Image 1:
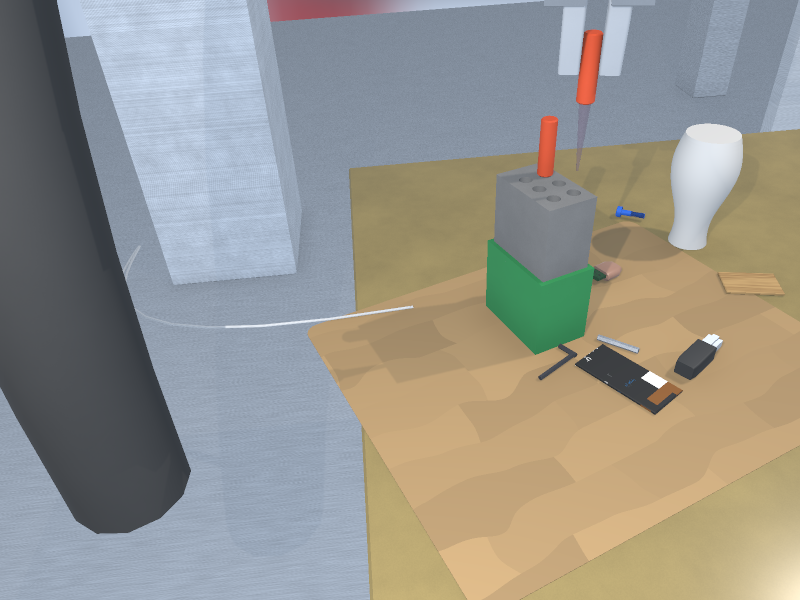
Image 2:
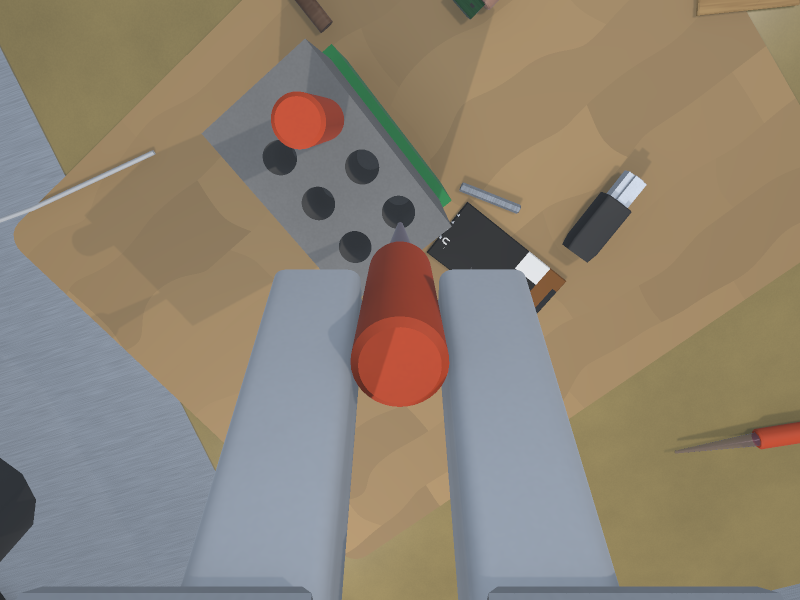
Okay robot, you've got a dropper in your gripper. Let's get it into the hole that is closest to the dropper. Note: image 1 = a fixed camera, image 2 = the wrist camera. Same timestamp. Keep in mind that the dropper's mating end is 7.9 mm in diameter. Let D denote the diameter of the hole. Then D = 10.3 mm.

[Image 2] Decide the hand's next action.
It's lined up and straight, so guide it straight in.
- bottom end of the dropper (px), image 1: [577, 170]
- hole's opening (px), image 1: [573, 192]
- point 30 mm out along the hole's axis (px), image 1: [578, 153]
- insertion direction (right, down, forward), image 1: [0.05, 0.80, 0.60]
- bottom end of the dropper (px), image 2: [400, 224]
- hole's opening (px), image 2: [398, 212]
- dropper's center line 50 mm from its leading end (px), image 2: [400, 272]
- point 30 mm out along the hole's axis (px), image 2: [398, 231]
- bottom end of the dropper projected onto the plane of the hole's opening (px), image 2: [400, 214]
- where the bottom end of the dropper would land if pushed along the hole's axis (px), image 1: [574, 193]
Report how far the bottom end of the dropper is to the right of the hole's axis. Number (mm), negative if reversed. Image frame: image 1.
0.6
